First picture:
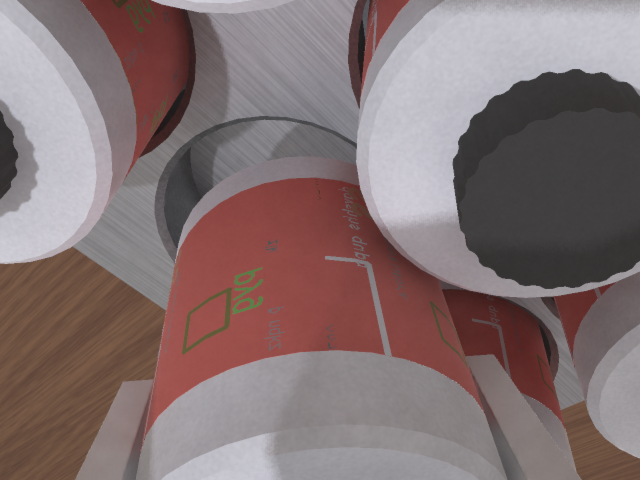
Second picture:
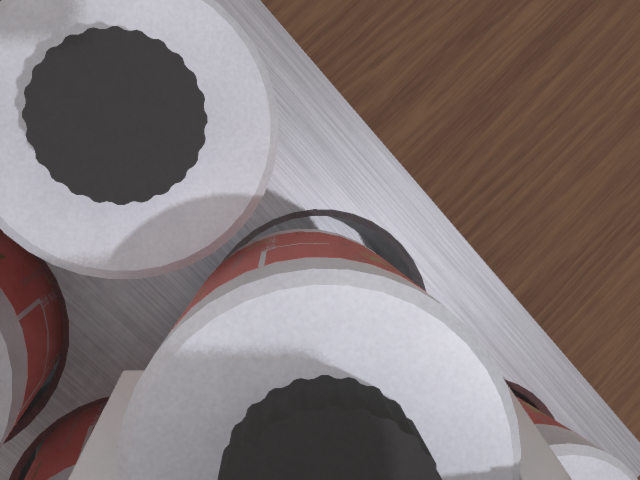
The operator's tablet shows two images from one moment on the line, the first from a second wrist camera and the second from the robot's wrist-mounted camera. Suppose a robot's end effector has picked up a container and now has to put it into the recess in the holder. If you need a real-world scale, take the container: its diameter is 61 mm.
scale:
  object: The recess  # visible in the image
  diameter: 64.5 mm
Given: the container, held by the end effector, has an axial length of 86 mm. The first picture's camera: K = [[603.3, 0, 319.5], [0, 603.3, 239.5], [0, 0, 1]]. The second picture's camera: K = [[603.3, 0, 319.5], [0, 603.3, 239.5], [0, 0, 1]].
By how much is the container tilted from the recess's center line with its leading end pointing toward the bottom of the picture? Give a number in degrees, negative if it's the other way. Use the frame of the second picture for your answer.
-1
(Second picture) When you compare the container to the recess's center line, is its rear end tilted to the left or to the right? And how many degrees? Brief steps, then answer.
Leading end at (303, 341)
50 mm back along its center line: (314, 413)
If it were straight, that would be at (358, 407)
The difference has a component of 43.1 px to the left
At about 5.19 px/mm, that's 43.1 / 5.19 = 8.3 mm
Its rear end leans asin(8.3 / 50) = 10° that way, so its leading end points to the right
Answer: 10° left
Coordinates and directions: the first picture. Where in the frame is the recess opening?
(279, 231)
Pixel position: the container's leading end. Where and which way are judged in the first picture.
(301, 258)
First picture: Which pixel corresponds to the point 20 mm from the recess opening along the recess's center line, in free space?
(267, 281)
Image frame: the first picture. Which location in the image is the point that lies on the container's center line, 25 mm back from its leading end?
(307, 329)
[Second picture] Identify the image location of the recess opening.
(320, 327)
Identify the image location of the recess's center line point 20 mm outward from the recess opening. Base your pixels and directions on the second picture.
(338, 344)
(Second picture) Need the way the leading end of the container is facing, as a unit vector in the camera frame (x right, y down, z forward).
[-0.07, -0.10, 0.99]
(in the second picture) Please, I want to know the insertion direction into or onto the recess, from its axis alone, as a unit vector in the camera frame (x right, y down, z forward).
[-0.23, -0.09, 0.97]
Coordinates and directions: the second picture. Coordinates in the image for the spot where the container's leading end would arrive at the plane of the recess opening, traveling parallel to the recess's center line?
(295, 331)
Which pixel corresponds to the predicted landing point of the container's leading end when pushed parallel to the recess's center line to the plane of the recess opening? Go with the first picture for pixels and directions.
(306, 229)
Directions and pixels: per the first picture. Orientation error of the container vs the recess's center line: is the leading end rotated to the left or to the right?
Left
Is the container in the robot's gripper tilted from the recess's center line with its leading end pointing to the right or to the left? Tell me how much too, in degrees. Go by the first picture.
9° left
